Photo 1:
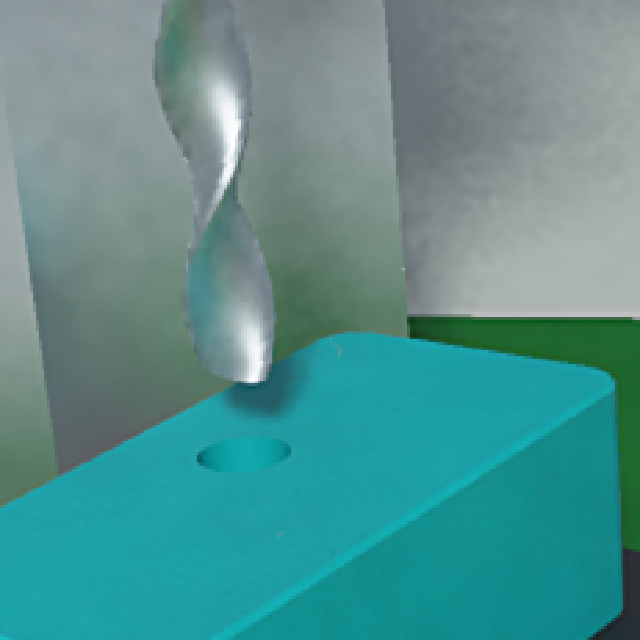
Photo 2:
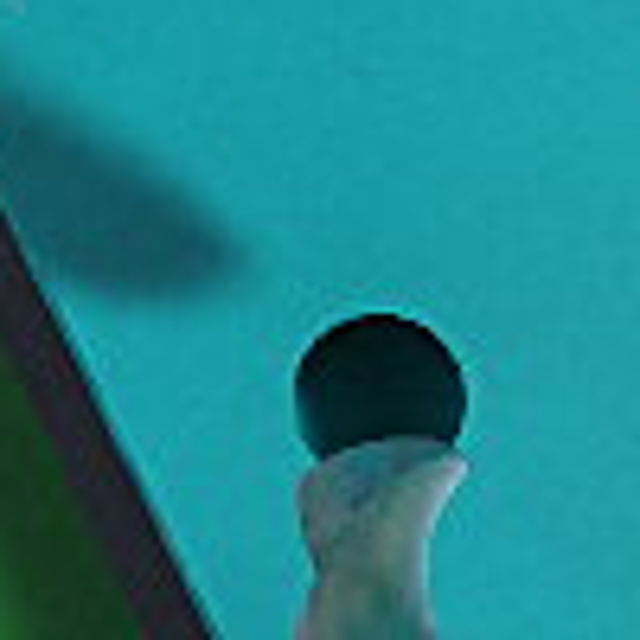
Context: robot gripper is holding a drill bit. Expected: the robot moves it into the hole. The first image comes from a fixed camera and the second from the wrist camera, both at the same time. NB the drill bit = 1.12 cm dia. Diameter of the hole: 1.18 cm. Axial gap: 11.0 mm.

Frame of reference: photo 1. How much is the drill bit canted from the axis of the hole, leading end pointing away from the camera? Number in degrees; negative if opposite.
0
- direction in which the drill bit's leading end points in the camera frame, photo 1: [0.06, 0.90, 0.44]
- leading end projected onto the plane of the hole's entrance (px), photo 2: (379, 400)
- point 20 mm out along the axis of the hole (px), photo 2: (384, 551)
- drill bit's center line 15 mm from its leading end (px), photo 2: (385, 604)
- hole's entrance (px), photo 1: (244, 454)
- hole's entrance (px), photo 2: (379, 399)
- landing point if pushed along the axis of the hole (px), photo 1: (244, 454)
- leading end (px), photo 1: (235, 371)
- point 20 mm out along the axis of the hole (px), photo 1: (227, 301)
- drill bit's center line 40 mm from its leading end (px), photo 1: (199, 44)
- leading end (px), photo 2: (382, 479)
